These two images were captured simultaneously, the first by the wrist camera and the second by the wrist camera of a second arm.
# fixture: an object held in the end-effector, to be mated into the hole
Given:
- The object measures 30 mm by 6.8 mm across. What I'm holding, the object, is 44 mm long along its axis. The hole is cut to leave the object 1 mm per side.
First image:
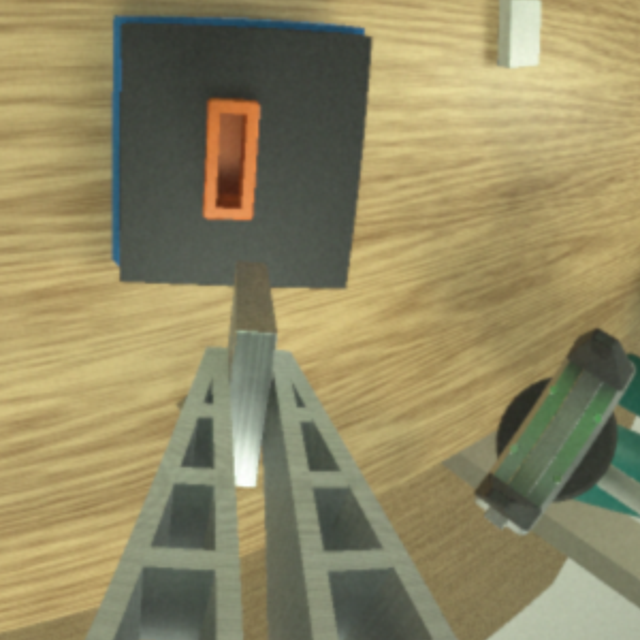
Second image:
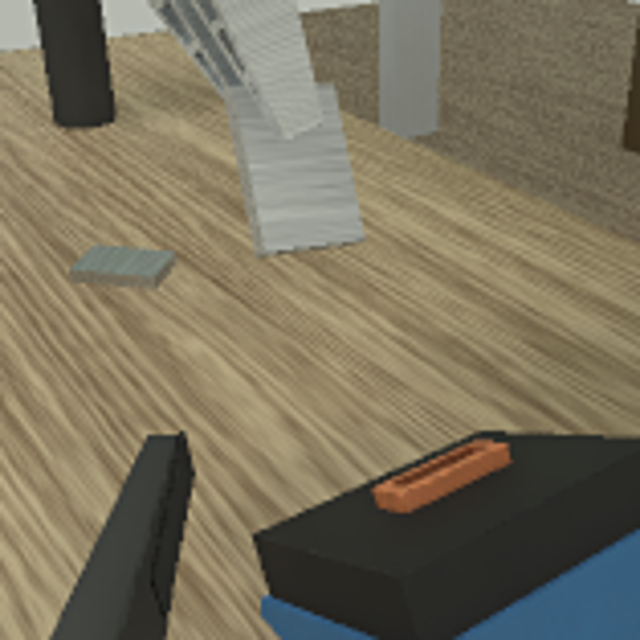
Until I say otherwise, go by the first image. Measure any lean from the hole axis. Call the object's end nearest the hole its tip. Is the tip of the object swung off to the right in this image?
Yes.
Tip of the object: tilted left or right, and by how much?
Right by 2.1°
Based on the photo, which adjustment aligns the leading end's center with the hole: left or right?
right
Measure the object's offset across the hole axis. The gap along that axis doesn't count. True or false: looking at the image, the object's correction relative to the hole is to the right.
True
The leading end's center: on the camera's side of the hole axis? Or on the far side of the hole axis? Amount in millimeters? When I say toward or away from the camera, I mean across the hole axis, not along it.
far side, 20.8 mm
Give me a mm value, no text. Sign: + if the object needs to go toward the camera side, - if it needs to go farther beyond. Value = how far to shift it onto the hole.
20.8
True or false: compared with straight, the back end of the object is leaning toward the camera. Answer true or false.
true
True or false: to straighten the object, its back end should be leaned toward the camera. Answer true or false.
false
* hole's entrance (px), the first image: (231, 162)
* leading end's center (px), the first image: (244, 323)
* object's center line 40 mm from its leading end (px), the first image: (246, 403)
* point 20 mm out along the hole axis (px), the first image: (234, 178)
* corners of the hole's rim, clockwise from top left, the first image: (220, 113), (247, 114), (241, 209), (215, 208)
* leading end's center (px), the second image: (311, 249)
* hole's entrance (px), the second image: (440, 465)
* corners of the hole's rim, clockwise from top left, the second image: (388, 484), (472, 445), (490, 446), (404, 486)
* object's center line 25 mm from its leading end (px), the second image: (293, 158)
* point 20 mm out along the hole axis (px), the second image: (421, 399)
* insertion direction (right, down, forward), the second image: [0.27, 0.95, 0.12]
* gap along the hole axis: 69.8 mm
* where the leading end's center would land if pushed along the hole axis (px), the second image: (382, 492)
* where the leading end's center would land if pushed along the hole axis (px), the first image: (229, 223)
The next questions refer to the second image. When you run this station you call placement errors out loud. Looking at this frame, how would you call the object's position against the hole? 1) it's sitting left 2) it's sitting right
1
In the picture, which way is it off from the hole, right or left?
left
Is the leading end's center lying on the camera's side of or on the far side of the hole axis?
camera's side
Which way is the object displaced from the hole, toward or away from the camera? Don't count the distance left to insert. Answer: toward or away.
toward
